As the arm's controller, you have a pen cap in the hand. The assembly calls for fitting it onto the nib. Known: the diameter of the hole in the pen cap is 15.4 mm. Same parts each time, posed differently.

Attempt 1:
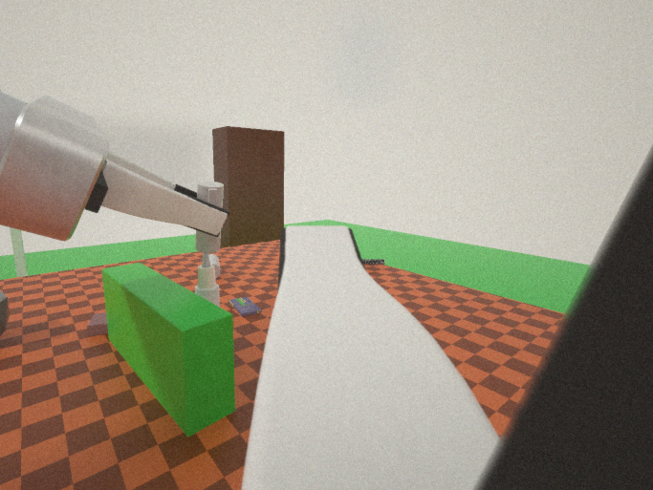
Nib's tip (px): (205, 253)
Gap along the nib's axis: 3.6 mm

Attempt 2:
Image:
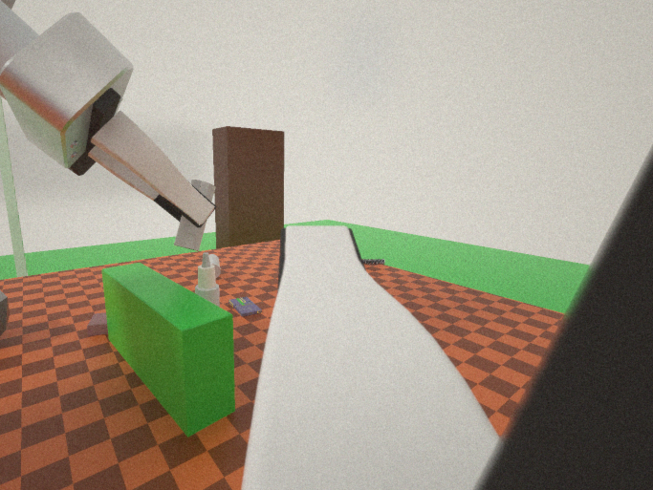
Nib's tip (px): (205, 253)
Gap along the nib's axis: 5.8 mm

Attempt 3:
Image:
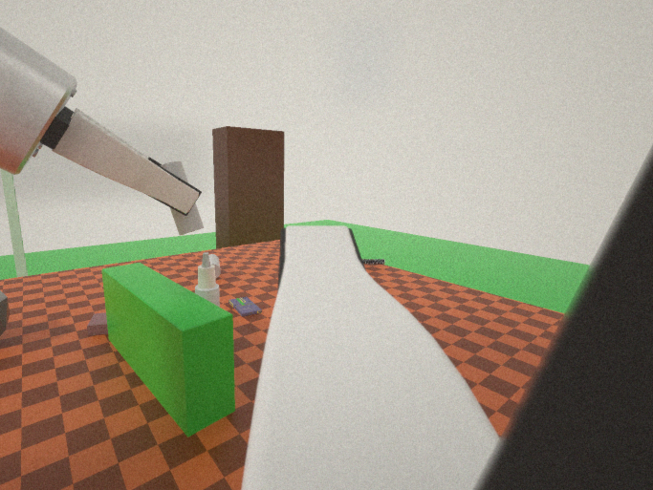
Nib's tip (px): (205, 253)
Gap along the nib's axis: 18.5 mm

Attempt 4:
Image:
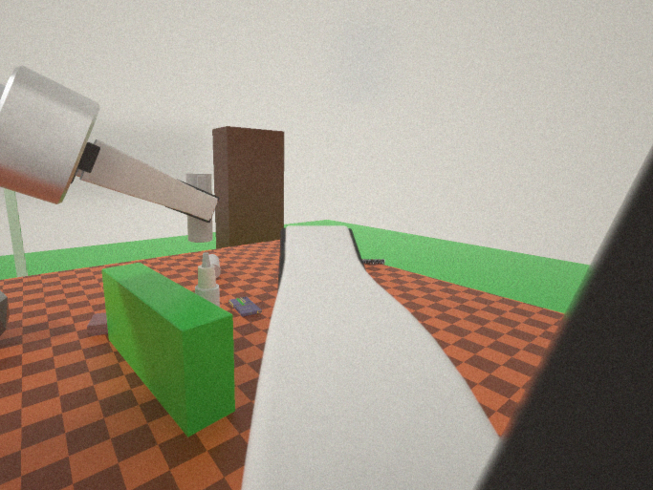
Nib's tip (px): (205, 253)
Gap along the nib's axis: 10.2 mm

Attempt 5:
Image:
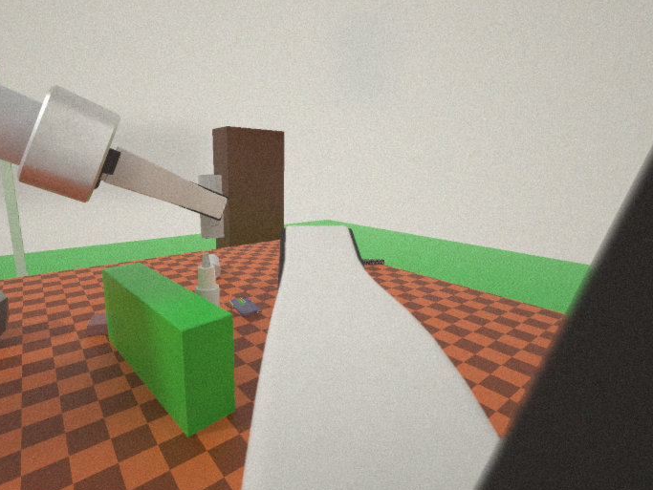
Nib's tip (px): (205, 253)
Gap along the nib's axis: 8.3 mm

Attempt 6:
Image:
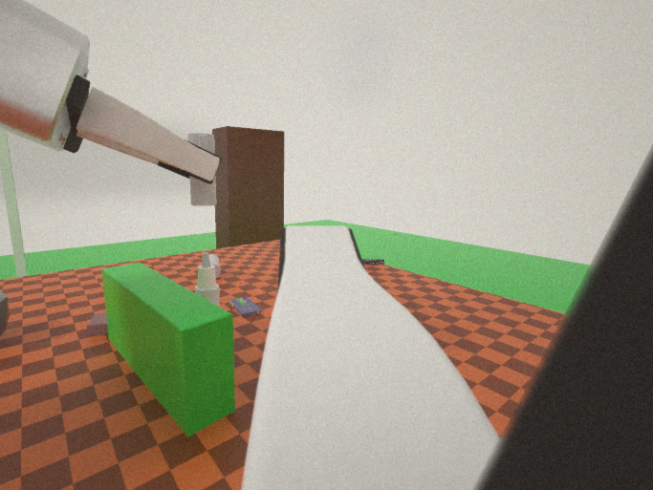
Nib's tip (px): (205, 253)
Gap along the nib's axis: 37.9 mm

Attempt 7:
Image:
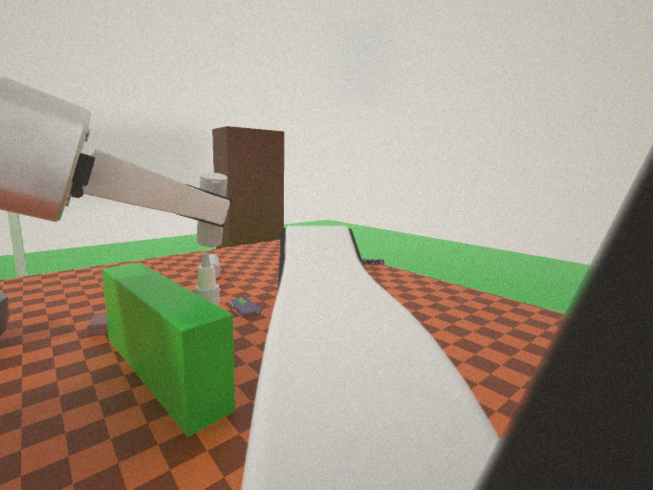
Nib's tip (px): (205, 253)
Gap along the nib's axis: 10.4 mm

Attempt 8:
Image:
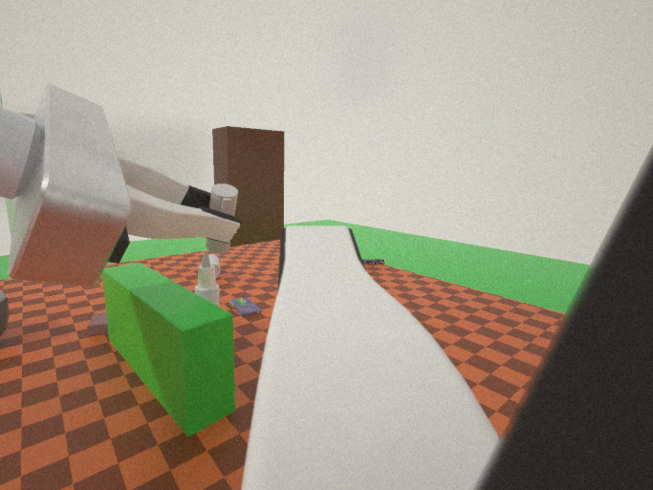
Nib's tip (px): (205, 253)
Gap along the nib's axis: 4.2 mm
